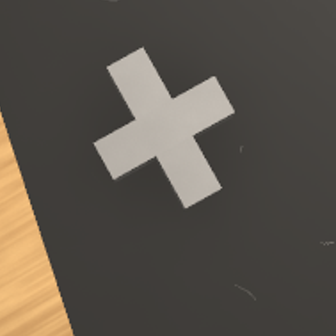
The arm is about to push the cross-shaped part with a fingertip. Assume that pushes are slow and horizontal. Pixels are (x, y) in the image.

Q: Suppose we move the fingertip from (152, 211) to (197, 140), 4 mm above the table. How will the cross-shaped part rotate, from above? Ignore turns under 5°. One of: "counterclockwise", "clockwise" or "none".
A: counterclockwise
